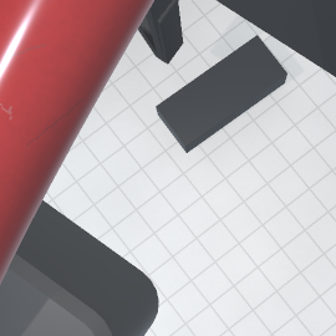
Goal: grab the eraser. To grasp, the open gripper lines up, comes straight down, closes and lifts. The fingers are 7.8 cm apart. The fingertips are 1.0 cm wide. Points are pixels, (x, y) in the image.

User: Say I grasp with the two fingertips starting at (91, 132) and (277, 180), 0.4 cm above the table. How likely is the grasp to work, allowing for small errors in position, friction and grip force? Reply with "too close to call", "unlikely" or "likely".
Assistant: unlikely
